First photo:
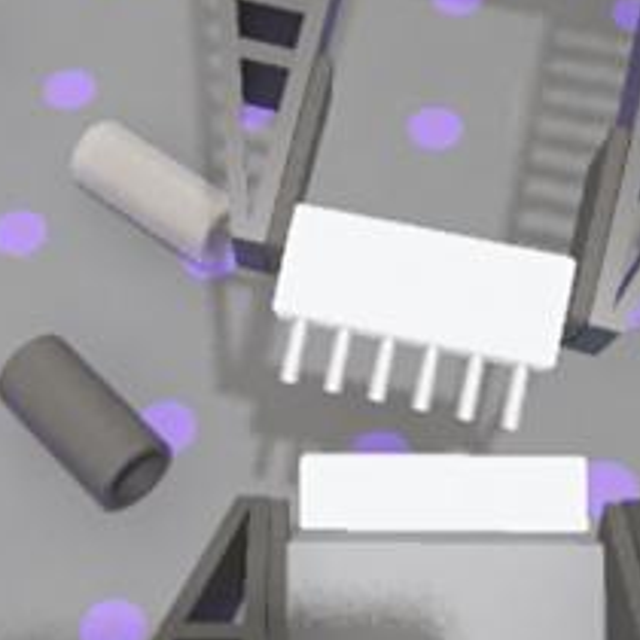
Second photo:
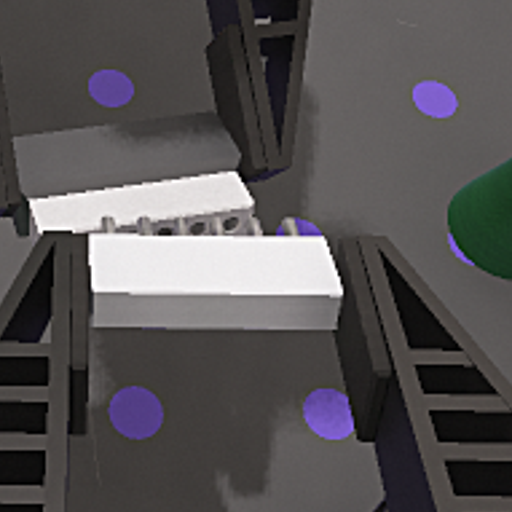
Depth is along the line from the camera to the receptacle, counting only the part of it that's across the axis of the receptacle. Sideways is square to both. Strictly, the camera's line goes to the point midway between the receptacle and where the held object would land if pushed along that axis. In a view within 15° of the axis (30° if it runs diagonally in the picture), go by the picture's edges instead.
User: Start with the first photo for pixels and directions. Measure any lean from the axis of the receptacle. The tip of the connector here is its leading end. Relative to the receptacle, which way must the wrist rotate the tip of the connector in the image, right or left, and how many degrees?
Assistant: Right, 12.1 degrees
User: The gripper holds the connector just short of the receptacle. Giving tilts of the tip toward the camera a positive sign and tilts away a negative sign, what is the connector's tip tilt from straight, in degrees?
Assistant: -3.4°
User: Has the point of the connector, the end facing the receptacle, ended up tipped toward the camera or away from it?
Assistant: Away from it
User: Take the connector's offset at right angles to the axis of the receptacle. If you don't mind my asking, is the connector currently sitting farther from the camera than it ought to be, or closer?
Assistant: closer
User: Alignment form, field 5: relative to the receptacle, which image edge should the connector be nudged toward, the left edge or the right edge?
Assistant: Right edge
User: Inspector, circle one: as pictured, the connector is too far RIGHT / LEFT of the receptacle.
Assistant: Left
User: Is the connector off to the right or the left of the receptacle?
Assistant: It's off to the left.
